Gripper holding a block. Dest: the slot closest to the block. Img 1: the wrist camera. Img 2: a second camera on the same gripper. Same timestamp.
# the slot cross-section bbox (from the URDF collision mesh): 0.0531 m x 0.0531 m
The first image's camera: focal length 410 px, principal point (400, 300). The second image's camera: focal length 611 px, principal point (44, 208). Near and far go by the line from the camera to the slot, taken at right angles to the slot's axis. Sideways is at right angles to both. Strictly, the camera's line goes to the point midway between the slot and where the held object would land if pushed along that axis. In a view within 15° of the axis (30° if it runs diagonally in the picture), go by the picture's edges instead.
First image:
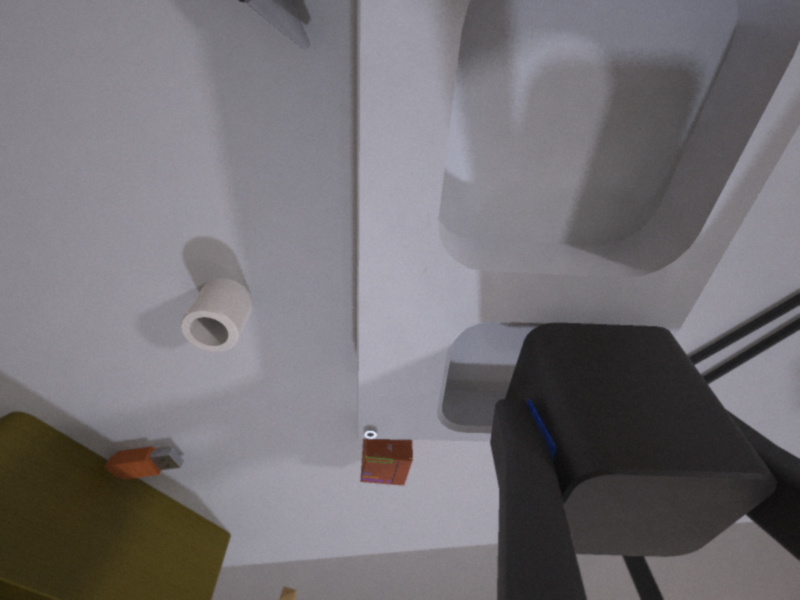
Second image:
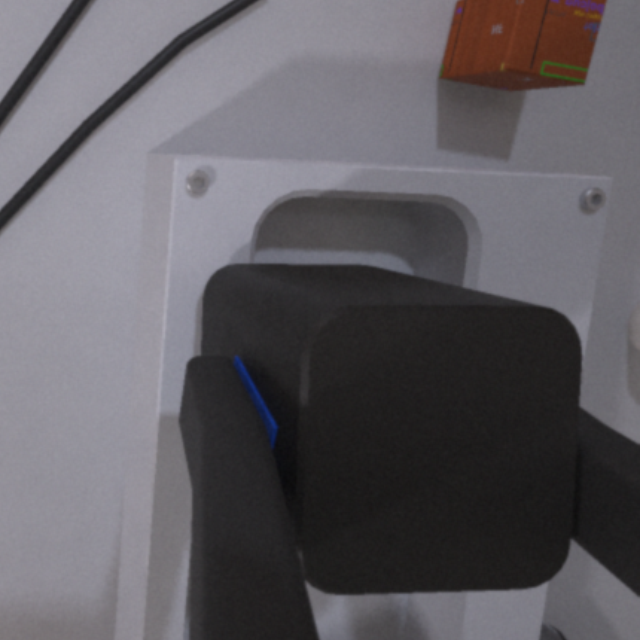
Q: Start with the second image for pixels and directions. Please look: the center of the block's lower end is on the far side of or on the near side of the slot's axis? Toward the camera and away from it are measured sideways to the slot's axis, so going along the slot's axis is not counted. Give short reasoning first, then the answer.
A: The second image: leading end at (296, 361), slot at (360, 308)
The first image: leading end at (581, 372), slot at (519, 384)
Let g be the gap along the axis, d the offset away from the second image's camera, and s the offset downward in the second image
s ≈ 19.1 mm
In the second image it looks -6.1 mm out along the axis: 0.55 g + 0.83 d - 0.09 s = -6.1
In the first image it looks 1.6 mm out along the axis: 0.76 g - 0.54 d - 0.37 s = 1.6
Solving: g = 5.2 mm, d = -8.7 mm
=> Near side
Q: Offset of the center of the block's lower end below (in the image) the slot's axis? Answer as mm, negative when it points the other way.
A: 19.1
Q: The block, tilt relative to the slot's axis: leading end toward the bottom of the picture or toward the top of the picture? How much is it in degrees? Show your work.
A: Leading end at (296, 361)
30 mm back along its center line: (373, 409)
If it were straight, that would be at (368, 421)
The difference has a component of 12.5 px toward the top of the picture
At about 5.33 px/mm, that's 12.5 / 5.33 = 2.3 mm
Its rear end leans asin(2.3 / 30) = 4° that way, so its leading end points toward the bottom of the picture
=> Down, 4 degrees
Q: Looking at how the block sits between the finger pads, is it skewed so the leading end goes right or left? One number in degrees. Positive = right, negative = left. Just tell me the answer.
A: -2
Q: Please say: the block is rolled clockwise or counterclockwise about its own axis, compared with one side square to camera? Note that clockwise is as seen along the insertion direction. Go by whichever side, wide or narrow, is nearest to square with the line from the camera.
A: Counterclockwise
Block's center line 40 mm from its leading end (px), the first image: (630, 488)
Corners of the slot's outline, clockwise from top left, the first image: (457, 325), (616, 331), (568, 432), (439, 428)
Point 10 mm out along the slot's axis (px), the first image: (526, 406)
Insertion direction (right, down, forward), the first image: [-0.02, -0.58, 0.82]
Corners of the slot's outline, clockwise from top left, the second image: (263, 195), (480, 204), (452, 414), (244, 409)
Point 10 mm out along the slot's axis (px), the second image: (385, 321)
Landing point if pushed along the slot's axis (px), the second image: (286, 353)
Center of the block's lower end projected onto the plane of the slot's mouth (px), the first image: (575, 362)
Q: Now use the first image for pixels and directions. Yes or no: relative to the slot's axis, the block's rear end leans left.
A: Yes
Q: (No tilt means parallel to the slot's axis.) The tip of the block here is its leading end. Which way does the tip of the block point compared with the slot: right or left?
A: Right
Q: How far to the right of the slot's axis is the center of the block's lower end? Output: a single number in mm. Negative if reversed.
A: 21.0
